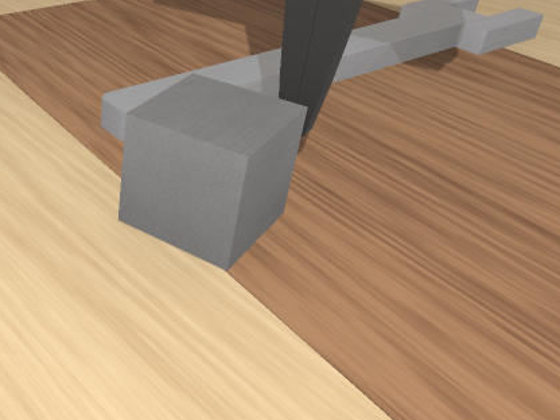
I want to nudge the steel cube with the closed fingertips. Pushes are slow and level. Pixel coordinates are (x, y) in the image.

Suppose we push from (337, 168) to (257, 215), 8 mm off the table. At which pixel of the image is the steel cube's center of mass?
(208, 165)

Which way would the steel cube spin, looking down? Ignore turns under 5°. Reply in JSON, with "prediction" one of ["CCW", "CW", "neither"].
{"prediction": "CW"}
